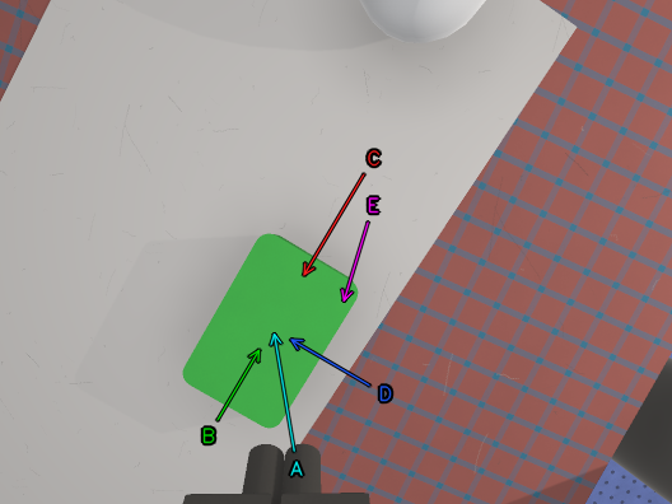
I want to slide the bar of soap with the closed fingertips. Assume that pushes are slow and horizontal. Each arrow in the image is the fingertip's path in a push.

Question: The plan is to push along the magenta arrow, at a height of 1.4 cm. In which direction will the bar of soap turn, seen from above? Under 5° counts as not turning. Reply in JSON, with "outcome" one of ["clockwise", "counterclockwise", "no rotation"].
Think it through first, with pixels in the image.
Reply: The push goes from (368, 222) to (344, 300).
In the image, it goes mostly down.
The center of mass is at (271, 328).
The push's line passes right of the center of mass.
Pushing down, right of the center of mass, turns it clockwise.
Answer: {"outcome": "clockwise"}
